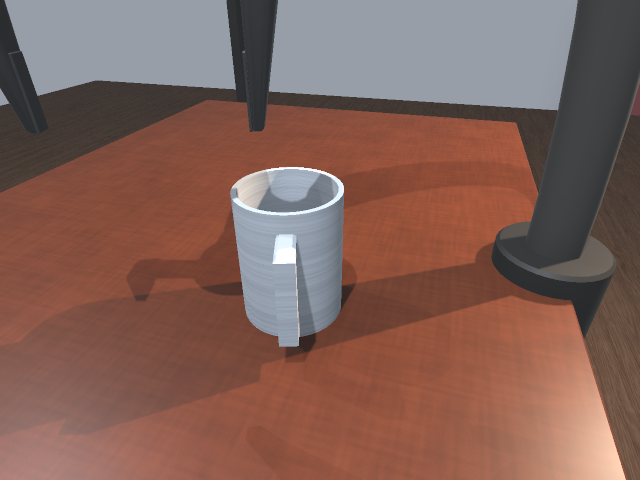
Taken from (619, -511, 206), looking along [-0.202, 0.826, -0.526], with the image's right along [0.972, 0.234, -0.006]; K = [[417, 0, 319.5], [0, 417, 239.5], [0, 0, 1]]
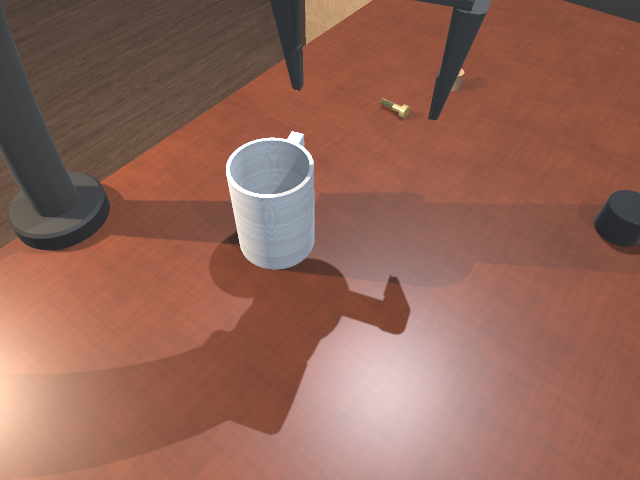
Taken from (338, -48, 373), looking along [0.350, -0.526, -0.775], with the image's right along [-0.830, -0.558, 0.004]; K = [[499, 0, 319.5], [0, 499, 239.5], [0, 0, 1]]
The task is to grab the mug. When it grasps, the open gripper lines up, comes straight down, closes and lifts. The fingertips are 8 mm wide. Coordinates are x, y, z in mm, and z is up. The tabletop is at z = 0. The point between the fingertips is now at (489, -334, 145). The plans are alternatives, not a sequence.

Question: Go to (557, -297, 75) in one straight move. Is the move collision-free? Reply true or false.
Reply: true

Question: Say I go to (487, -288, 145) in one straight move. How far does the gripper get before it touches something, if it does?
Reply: All the way

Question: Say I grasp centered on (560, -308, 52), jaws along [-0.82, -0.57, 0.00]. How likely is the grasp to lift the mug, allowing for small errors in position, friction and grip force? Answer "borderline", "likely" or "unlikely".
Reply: likely

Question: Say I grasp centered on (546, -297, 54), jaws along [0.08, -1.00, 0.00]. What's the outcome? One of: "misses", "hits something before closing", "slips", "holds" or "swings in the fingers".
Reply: hits something before closing

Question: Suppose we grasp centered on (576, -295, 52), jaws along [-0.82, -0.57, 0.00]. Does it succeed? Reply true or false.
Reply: true

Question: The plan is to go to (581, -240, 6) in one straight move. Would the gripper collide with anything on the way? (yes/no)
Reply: yes

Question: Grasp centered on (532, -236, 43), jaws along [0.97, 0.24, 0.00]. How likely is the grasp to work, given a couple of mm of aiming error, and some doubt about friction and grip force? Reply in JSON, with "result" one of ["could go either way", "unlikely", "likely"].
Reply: {"result": "unlikely"}

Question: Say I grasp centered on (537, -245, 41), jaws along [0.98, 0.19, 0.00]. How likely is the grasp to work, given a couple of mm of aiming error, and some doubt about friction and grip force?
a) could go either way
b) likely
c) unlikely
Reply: a

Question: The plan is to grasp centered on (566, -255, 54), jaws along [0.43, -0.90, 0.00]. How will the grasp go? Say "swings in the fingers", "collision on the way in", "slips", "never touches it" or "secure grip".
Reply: slips

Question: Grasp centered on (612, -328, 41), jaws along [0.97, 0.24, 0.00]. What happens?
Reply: A finger hits the mug on the way in.
